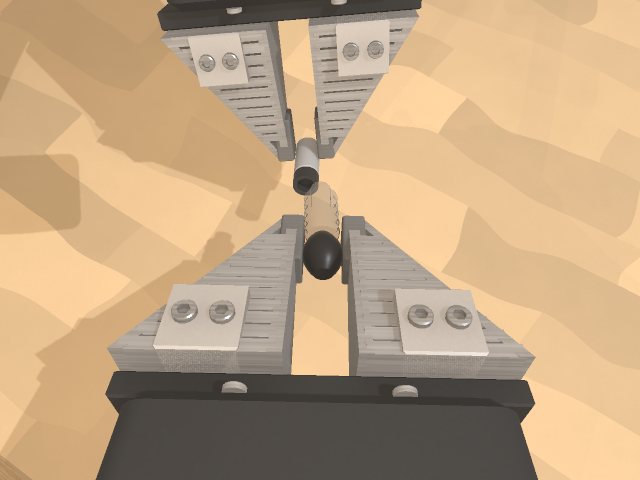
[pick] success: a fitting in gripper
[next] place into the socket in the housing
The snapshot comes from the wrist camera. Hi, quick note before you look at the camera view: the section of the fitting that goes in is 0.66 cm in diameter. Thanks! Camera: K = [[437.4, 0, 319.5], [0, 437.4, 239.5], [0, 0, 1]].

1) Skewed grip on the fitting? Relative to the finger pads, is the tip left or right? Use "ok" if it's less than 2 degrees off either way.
left

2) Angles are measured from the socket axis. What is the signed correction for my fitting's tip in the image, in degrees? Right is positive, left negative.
3°

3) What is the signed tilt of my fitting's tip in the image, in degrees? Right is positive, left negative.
-3°

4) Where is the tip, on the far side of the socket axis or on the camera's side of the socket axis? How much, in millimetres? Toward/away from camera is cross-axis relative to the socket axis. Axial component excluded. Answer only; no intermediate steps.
camera's side, 18.7 mm
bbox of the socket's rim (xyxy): [296, 179, 314, 192]
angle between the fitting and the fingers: 7 degrees
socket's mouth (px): (305, 185)
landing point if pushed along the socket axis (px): (321, 148)
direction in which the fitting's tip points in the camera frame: [-0.02, -0.77, 0.64]
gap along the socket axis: 22.9 mm
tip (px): (320, 188)

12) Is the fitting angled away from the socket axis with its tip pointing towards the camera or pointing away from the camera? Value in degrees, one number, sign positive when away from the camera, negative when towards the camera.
-3

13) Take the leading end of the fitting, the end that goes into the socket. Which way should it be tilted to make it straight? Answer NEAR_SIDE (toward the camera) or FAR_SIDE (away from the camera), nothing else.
FAR_SIDE
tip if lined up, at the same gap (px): (303, 226)
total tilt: 4 degrees
